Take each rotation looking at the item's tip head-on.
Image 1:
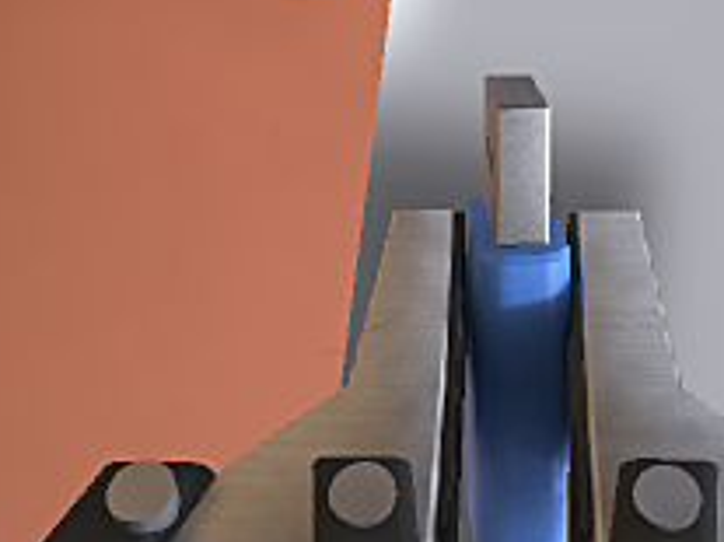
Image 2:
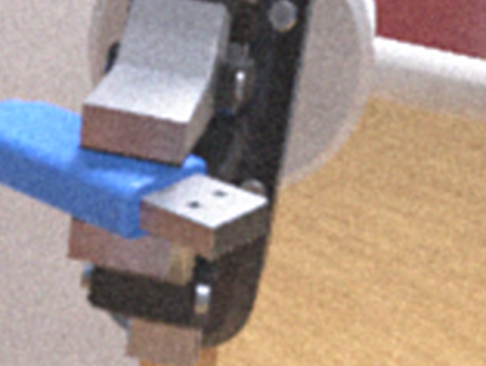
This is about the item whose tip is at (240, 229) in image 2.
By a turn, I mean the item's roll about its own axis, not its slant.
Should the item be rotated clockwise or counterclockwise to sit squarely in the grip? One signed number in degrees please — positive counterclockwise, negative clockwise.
-7
